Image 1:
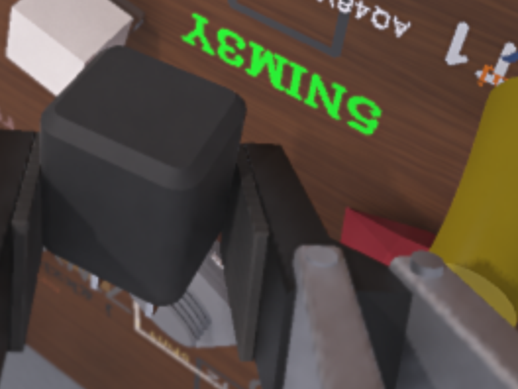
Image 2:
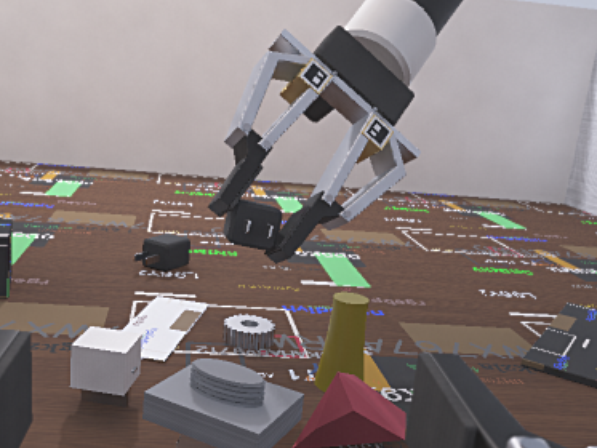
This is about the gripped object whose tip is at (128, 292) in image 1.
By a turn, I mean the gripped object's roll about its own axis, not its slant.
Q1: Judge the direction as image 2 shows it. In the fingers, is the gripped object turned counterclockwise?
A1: Yes
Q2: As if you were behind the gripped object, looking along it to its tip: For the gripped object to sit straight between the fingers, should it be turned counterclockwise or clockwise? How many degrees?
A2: Counterclockwise, 28°
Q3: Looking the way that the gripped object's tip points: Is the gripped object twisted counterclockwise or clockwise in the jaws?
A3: Clockwise
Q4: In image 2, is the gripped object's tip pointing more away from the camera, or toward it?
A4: Toward
